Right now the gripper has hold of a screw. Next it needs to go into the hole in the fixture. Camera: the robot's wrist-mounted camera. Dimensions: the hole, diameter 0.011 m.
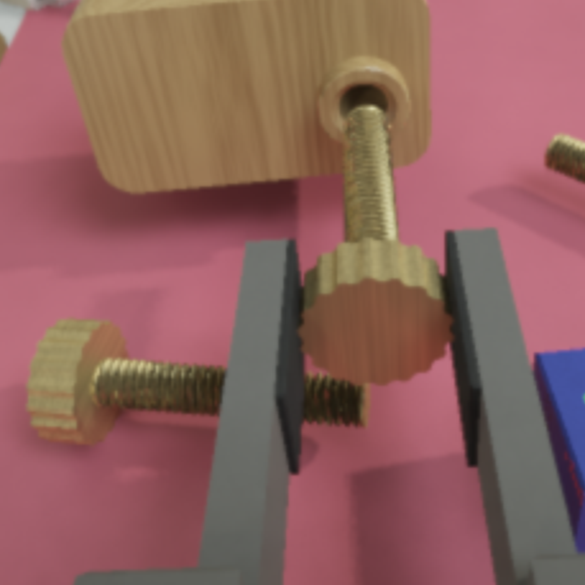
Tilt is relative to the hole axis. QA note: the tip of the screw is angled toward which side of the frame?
Right

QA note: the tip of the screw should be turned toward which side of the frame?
Left

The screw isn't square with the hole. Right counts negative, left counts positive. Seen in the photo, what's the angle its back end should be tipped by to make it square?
-3.5°
